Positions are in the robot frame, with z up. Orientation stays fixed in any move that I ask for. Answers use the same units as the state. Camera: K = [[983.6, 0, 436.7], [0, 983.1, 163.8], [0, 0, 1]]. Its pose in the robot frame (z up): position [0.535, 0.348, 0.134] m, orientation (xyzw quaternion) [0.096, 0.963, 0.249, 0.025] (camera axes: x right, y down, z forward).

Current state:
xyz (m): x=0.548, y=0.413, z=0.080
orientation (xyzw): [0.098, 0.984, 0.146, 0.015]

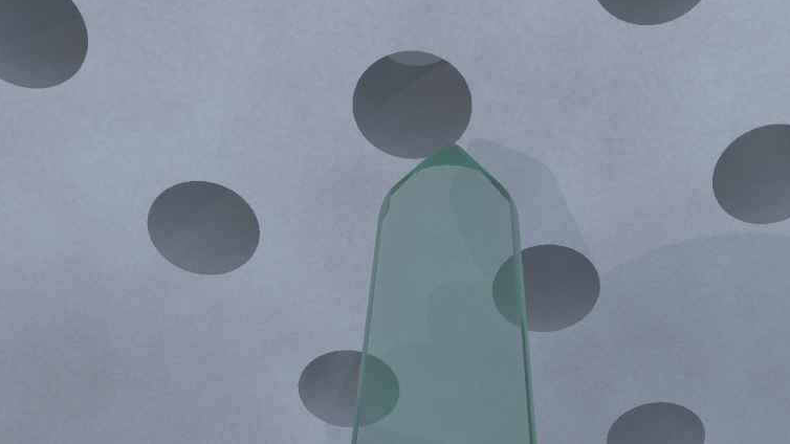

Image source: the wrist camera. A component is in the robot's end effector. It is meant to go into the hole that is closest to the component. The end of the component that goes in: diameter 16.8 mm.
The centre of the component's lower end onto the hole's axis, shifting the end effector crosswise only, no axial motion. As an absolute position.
x=0.554, y=0.414, z=0.080
